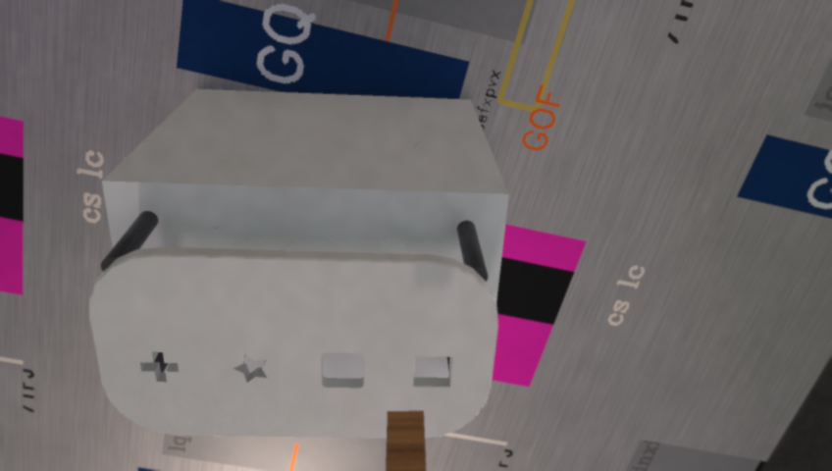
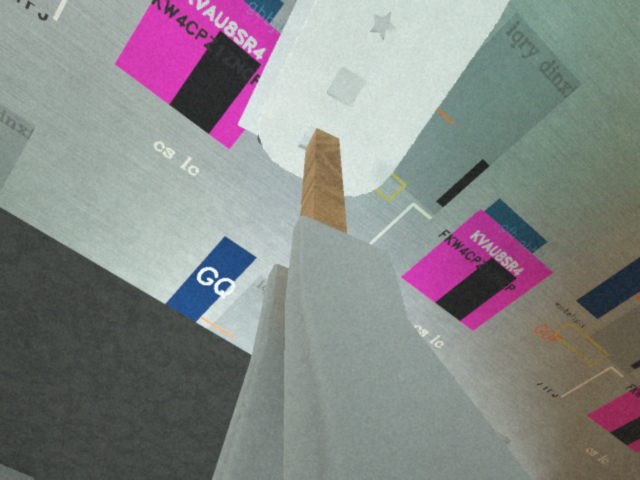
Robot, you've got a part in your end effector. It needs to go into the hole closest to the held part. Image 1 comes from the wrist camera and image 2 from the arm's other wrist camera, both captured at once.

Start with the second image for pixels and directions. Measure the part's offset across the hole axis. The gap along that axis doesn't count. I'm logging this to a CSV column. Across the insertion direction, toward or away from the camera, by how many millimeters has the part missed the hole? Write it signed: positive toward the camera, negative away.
6.4
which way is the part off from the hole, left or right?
right
